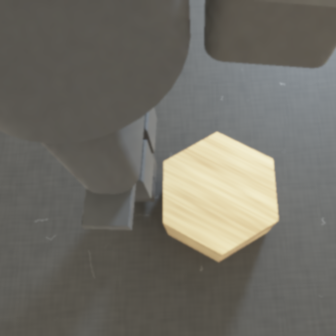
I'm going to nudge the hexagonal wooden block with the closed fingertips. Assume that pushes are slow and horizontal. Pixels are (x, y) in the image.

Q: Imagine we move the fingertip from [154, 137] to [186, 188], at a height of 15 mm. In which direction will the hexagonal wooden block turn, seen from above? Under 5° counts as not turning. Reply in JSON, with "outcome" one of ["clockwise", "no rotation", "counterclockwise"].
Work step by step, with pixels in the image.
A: In the image, it goes mostly down.
The center of mass is at [217, 198].
The push's line passes left of the center of mass.
Pushing down, left of the center of mass, turns it counterclockwise.
Answer: {"outcome": "counterclockwise"}
